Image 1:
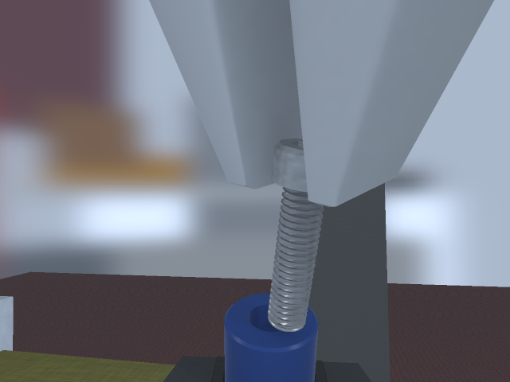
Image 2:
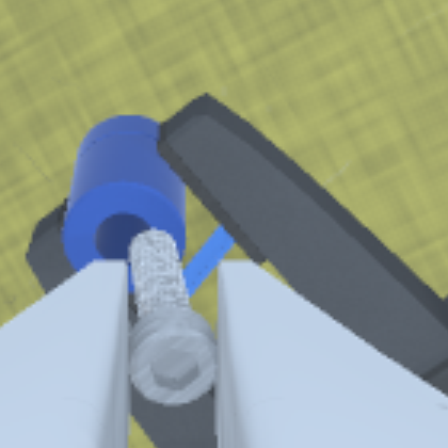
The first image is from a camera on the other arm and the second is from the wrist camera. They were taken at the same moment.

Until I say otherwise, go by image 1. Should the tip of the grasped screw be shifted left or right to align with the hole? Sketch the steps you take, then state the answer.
Tip at (286, 319), hole at (270, 317)
Gap along the axis ≈ 1.6 mm
Pushed straight in, it lands at (286, 328)
Its miss has a component of 15.4 px right
Scale that way ≈ 6.33 px/mm
Offset = 15.4 / 6.33 = 2.4 mm
Answer: left
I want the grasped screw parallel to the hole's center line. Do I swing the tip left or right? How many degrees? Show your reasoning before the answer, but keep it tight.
Tip at (286, 319)
20 mm back along its center line: (303, 197)
If it were straight, that would be at (291, 193)
The difference has a component of 11.6 px right
At about 7.36 px/mm, that's 11.6 / 7.36 = 1.6 mm
Its rear end leans asin(1.6 / 20) = 5° that way, so its tip points left
Answer: right, 5 degrees
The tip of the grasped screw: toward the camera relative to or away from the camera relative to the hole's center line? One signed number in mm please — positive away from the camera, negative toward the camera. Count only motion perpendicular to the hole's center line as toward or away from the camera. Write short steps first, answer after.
Image 1: tip at (286, 319), hole at (270, 317)
Image 2: tip at (152, 250), hole at (124, 240)
Let g be the gap along the axis, d the offset away from image 1's camera, and s the offset to the right in image 1
s ≈ 2.4 mm
In image 1 it looks -0.2 mm out along the axis: 0.82 g + 0.57 d - 0.01 s = -0.2
In image 2 it looks 0.9 mm out along the axis: 0.44 g - 0.66 d - 0.6 s = 0.9
Solving: g = 1.5 mm, d = -2.5 mm
Answer: -2.5
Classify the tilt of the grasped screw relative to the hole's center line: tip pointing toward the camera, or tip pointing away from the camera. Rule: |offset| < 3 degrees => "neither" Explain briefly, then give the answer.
If it were straight, the grasped screw would be seen about 55° from end-on
It's seen about 51° from end-on
Its rear end leans 55 - 51 = 4° toward the camera, so its tip points away from the camera
Answer: away
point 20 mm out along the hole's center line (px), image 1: (274, 199)
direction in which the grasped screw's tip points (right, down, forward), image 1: [-0.09, 0.94, 0.32]
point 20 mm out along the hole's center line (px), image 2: (117, 321)
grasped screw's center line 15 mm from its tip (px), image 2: (164, 310)
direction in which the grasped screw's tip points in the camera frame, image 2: [-0.10, -0.50, 0.86]
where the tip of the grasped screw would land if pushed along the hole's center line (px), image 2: (152, 244)
